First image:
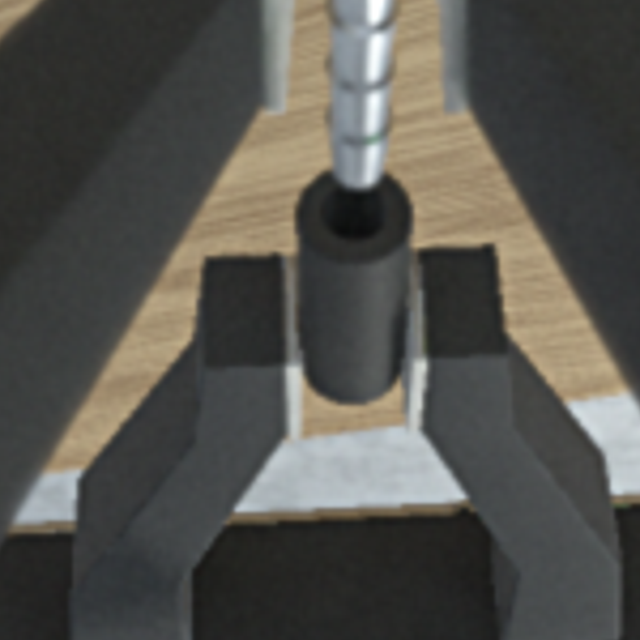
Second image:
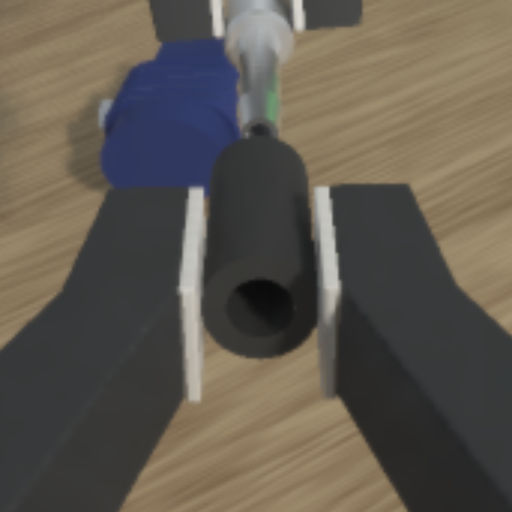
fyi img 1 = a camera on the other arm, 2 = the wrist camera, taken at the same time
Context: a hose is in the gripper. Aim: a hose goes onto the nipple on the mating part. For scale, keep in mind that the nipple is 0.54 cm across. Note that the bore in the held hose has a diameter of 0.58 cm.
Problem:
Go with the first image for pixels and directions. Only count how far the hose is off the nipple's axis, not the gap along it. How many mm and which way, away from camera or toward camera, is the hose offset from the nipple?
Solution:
0.9 mm away from the camera.

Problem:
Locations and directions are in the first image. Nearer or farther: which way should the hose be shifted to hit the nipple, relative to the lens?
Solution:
Nearer

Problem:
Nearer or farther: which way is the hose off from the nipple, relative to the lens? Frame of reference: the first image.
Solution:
Farther

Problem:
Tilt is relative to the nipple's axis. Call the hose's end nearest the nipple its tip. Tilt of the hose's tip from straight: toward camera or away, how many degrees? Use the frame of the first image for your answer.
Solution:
Away, 2°

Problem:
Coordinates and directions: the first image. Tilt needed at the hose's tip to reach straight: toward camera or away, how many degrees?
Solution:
Toward, 2°

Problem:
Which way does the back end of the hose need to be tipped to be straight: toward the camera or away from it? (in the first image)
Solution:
The back end needs to be tipped away from the camera.
